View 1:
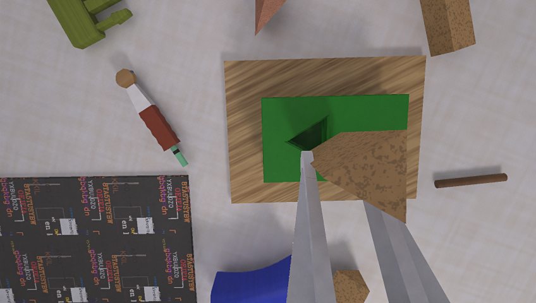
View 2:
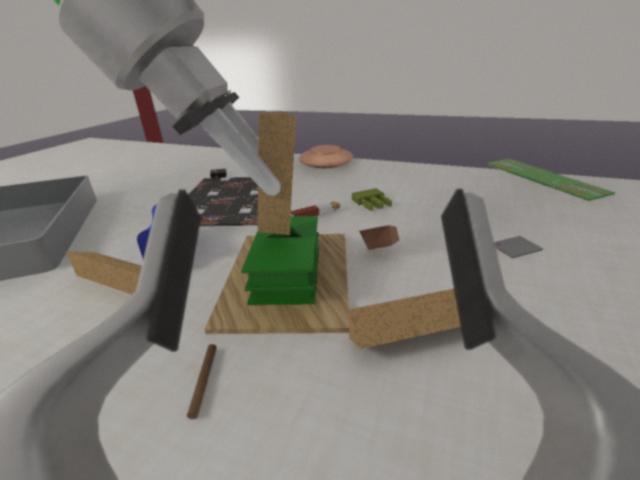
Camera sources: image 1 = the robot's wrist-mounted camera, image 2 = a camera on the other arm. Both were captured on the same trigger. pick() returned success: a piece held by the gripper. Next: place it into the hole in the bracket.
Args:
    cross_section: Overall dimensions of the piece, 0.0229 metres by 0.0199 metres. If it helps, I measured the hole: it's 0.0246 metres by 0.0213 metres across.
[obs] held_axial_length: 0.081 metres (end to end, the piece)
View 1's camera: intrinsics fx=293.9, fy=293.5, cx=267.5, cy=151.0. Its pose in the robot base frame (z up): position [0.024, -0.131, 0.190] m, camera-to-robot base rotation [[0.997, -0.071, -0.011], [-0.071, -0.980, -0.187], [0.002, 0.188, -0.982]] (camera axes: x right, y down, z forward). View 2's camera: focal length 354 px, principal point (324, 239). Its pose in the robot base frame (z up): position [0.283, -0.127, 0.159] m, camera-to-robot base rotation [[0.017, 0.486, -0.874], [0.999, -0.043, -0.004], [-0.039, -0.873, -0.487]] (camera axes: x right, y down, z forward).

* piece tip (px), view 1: (327, 154)
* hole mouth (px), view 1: (314, 140)
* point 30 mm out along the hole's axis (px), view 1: (324, 151)
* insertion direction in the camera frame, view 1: [0.00, -0.19, 0.98]
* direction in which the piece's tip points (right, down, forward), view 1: [0.05, -0.06, 1.00]
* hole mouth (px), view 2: (285, 232)
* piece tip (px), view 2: (274, 229)
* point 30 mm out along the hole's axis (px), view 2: (281, 195)
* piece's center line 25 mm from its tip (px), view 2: (276, 197)
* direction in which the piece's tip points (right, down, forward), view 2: [-0.09, 0.89, 0.44]
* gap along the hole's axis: 5.9 mm
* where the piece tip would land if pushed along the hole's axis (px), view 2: (275, 236)
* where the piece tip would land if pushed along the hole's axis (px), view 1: (325, 152)
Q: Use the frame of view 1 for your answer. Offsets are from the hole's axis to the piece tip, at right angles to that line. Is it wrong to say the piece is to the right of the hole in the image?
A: No
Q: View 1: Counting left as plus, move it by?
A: 6.4 mm
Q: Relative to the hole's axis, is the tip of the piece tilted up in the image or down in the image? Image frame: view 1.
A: down
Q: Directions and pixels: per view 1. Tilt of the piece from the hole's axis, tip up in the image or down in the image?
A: down
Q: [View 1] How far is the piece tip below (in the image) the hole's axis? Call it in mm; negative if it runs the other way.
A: +6.4
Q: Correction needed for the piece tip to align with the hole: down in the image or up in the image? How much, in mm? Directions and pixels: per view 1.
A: up, 6.4 mm
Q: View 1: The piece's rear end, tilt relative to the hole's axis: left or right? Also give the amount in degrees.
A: left, 3°
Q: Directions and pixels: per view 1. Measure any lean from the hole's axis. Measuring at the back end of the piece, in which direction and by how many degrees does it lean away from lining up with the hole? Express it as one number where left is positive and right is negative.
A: +3°
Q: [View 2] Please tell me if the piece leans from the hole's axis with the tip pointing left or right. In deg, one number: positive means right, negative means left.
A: -8
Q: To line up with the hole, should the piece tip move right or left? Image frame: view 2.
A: right
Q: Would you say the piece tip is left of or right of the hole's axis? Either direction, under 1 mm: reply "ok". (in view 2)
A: left
